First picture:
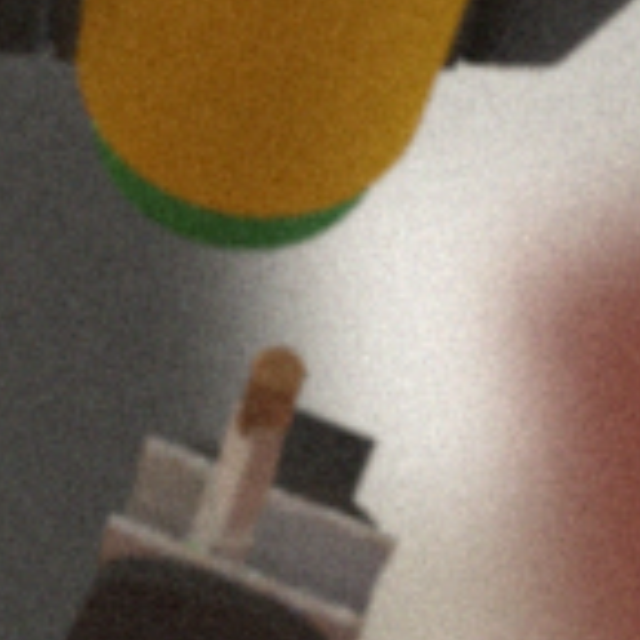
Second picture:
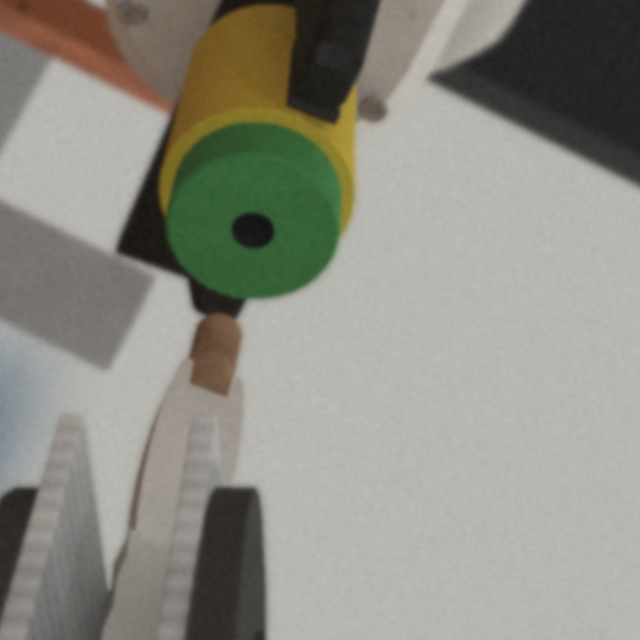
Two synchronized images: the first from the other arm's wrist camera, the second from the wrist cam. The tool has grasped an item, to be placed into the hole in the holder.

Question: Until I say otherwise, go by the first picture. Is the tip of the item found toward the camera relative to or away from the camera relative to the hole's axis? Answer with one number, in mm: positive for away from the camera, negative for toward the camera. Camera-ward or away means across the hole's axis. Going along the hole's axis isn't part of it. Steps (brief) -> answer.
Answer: The first picture: leading end at (280, 368), hole at (238, 128)
The second picture: leading end at (219, 331), hole at (252, 230)
Let g be the gap along the axis, d the offset away from the first picture's camera, and s the offset to the right in the first picture
s ≈ 7.2 mm
In the first picture it looks 16.7 mm out along the axis: 0.56 g - 0.83 d + 0.04 s = 16.7
In the second picture it looks -1.7 mm across the axis (right is positive): 1.0 d - 0.02 s = -1.7
Solving: g = 27.0 mm, d = -1.6 mm
Answer: -1.6
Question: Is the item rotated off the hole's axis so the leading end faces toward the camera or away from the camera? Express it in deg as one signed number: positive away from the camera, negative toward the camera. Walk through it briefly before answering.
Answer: Leading end at (280, 368)
30 mm back along its center line: (222, 532)
If it were straight, that would be at (229, 517)
The difference has a component of 16.4 px toward the camera
At about 10.49 px/mm, that's 16.4 / 10.49 = 1.6 mm
Its tail end leans asin(1.6 / 30) = 3° that way, so its leading end points away from the camera
Answer: 3
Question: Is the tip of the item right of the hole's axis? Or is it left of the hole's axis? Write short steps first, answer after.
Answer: Leading end at (280, 368), hole at (238, 128)
Gap along the axis ≈ 27.0 mm
Pushed straight in, it lands at (343, 178)
Its miss has a component of 114.7 px right
Scale that way ≈ 15.92 px/mm
Offset = 114.7 / 15.92 = 7.2 mm
Answer: Right
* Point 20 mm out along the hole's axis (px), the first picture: (202, 280)
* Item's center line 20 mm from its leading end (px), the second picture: (179, 502)
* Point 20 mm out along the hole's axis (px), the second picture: (237, 349)
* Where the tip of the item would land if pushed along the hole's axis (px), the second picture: (243, 170)
